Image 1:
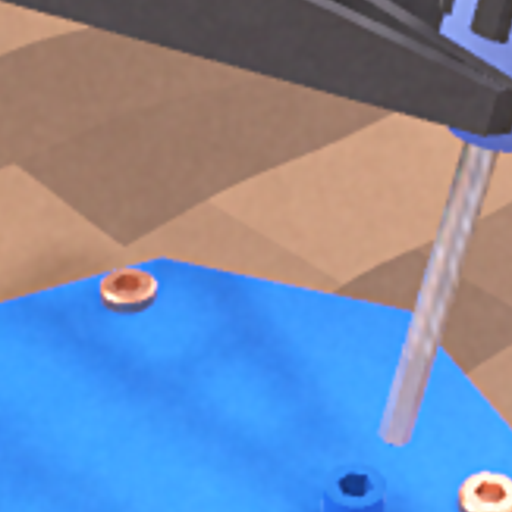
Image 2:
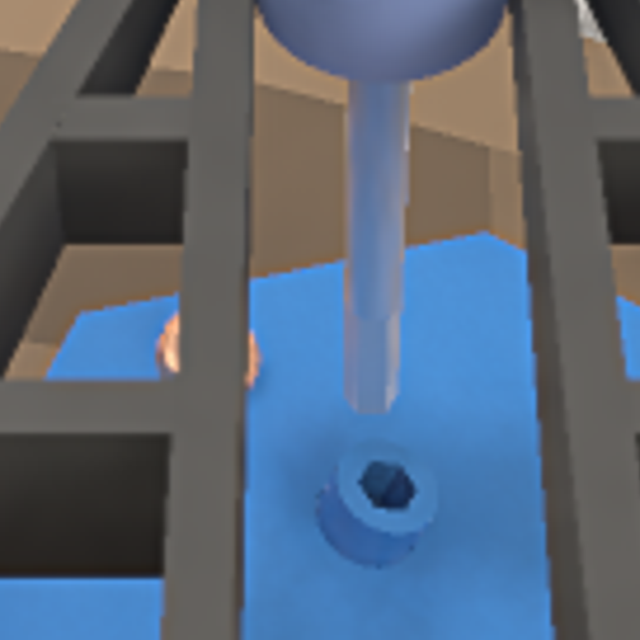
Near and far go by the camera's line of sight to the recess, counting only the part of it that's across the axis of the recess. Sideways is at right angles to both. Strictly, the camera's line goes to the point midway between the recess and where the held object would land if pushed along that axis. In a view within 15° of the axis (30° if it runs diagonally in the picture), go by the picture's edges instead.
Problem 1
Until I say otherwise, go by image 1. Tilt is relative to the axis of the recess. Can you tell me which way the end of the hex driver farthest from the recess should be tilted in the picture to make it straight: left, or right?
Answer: Left

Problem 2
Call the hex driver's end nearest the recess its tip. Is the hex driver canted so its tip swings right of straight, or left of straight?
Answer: Left

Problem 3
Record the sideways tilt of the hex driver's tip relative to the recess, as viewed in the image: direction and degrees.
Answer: Left, 11°

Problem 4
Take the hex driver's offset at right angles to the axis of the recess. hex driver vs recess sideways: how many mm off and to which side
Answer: 3.7 mm, right

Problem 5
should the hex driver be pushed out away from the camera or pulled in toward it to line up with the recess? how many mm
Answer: pulled in toward the camera, 1.0 mm

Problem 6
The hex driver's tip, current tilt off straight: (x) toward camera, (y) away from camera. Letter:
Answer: x

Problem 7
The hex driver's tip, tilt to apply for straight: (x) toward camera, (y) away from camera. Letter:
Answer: y

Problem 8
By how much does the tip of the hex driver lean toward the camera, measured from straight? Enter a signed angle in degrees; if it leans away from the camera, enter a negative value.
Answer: 14°
